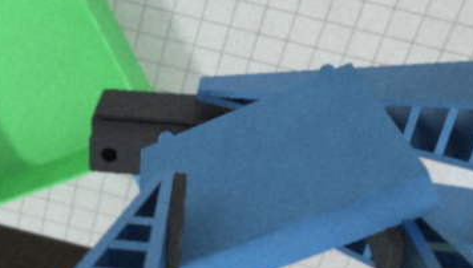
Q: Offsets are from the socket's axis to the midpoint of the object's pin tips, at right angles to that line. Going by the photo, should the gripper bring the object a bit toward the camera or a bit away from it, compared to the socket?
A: A bit away from the camera, 18.3 mm.
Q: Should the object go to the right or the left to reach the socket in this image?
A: The left
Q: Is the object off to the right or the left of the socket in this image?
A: The right
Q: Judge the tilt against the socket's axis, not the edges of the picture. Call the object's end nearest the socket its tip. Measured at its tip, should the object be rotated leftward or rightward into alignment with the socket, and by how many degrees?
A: Rightward, 5°
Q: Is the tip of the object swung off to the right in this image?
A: No.
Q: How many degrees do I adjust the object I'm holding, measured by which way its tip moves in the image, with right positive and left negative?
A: 5°
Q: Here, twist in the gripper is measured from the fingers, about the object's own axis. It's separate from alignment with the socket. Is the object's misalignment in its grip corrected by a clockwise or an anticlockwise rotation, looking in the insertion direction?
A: Clockwise
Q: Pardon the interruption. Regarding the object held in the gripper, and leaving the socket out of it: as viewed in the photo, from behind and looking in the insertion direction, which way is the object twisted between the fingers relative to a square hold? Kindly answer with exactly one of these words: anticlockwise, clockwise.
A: anticlockwise
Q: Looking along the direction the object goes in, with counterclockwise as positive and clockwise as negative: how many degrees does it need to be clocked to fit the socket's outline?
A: -27°
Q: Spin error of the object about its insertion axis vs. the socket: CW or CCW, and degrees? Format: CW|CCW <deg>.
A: CCW 27
